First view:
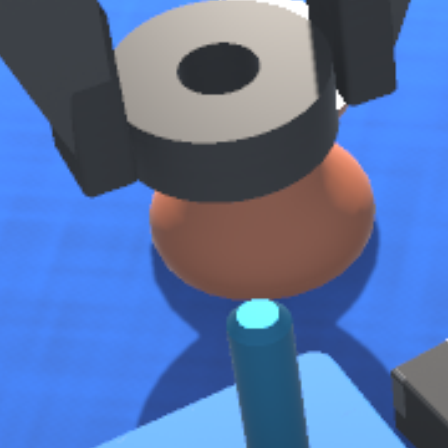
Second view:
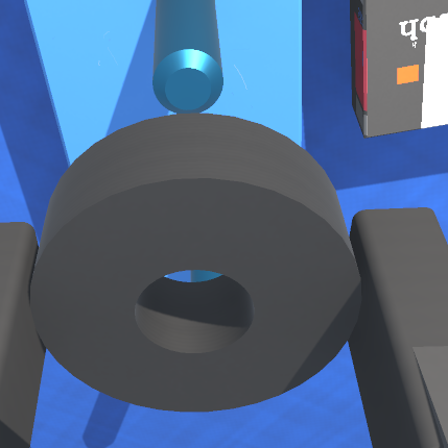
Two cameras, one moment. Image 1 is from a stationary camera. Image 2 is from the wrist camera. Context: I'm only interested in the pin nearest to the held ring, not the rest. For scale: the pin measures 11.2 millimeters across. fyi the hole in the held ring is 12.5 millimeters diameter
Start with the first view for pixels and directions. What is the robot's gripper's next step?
It's lined up and straight, so push it straight on.
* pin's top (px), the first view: x=257, y=314
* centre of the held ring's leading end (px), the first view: x=228, y=130
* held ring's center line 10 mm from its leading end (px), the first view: x=219, y=77
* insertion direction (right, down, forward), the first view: [0.04, 0.61, 0.79]
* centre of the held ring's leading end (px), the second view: x=192, y=243
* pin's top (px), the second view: x=188, y=89
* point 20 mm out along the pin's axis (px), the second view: x=190, y=160
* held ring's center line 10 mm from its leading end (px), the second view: x=194, y=303
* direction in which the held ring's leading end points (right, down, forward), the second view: [0.02, -0.69, 0.72]
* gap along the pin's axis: 38.0 mm
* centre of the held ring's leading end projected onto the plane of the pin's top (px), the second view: x=187, y=86
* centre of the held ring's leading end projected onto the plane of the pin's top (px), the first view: x=256, y=312

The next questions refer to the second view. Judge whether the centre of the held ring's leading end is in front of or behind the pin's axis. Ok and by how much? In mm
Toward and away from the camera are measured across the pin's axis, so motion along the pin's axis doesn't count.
0.5 mm in front
